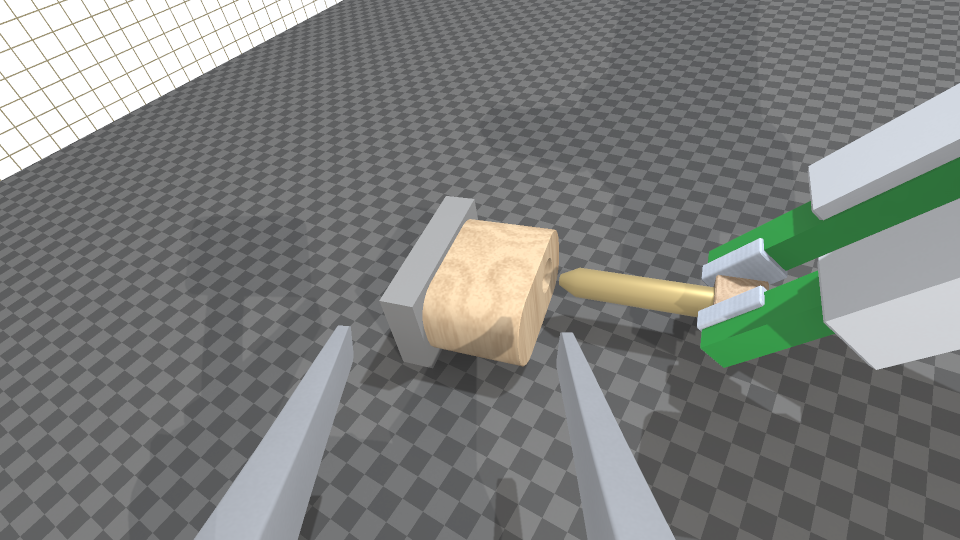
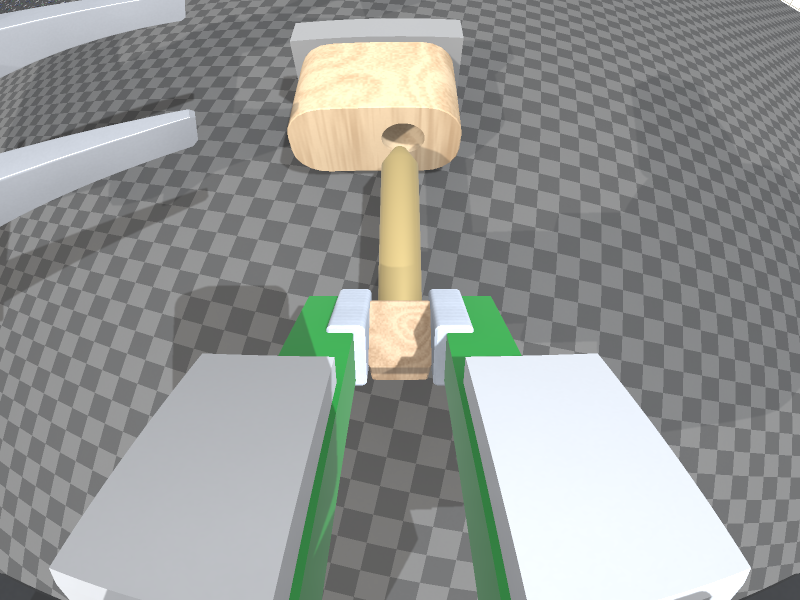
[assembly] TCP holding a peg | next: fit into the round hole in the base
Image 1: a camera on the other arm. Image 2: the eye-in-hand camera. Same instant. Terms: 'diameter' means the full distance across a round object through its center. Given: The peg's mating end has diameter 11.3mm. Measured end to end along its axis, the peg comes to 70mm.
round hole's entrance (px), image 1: (547, 275)
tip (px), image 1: (560, 279)
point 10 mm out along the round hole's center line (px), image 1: (573, 279)
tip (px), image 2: (399, 150)
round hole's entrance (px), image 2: (403, 138)
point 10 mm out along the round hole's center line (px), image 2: (403, 161)
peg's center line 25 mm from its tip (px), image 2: (399, 216)
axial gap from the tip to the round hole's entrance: 5.4 mm
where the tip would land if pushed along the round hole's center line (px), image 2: (399, 138)
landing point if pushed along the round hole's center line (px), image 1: (546, 277)

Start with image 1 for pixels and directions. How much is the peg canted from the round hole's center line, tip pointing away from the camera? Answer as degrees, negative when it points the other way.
0

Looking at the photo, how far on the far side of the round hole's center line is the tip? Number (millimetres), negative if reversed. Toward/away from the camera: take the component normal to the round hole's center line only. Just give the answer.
-0.7

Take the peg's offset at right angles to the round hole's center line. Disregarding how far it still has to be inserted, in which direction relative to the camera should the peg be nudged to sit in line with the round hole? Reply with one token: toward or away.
away
